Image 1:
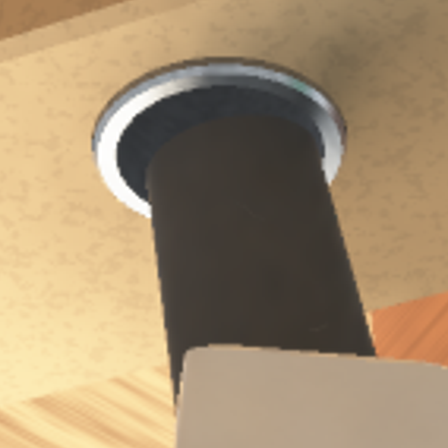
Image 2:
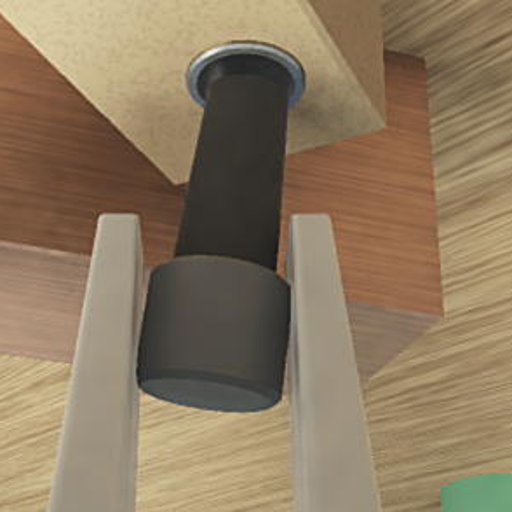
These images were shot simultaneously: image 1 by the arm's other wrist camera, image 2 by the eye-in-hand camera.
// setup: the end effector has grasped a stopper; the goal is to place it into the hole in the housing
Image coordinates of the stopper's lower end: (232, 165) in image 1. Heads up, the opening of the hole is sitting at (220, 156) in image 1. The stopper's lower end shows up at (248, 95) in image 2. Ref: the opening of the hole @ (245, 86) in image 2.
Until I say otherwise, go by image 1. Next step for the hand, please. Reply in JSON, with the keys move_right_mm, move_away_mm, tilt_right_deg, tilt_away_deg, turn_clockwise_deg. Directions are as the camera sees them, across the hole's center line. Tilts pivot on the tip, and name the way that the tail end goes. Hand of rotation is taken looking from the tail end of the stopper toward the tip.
{"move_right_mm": -0.8, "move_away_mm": 0.4, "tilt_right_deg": -7, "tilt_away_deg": -7, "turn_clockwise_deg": 0}
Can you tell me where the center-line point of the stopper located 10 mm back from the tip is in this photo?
(257, 290)
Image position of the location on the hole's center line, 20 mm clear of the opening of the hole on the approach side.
(232, 396)
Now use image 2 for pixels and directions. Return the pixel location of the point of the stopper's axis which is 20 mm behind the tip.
(231, 219)
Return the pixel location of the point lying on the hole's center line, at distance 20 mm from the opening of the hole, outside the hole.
(241, 201)
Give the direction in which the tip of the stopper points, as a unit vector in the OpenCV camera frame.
[0.13, -0.94, 0.32]
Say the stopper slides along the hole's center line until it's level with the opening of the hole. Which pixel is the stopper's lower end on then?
(248, 89)
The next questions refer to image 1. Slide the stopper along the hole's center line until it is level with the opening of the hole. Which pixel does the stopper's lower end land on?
(231, 151)
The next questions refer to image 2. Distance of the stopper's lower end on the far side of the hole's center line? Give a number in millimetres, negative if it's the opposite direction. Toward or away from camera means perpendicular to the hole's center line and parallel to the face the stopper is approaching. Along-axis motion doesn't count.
1
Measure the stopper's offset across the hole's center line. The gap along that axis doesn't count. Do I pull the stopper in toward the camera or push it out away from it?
Pull it in toward the camera, 1 mm.
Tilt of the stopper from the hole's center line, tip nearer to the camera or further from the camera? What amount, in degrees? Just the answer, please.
Nearer, 8°
